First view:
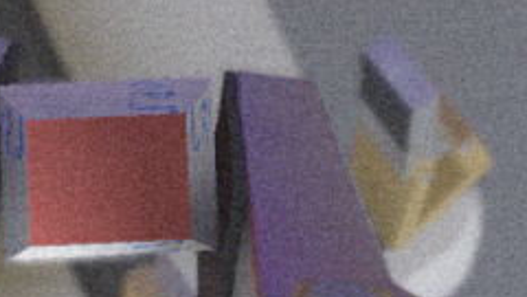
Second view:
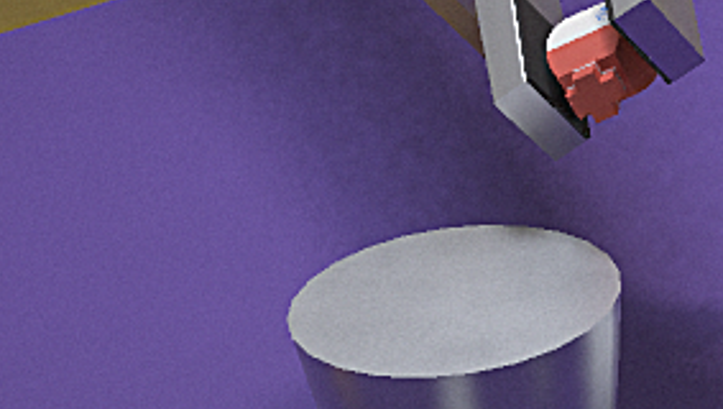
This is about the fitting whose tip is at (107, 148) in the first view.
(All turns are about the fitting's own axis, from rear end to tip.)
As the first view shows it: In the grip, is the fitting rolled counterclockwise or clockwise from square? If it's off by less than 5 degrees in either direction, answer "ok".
counterclockwise
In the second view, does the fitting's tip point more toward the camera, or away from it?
toward
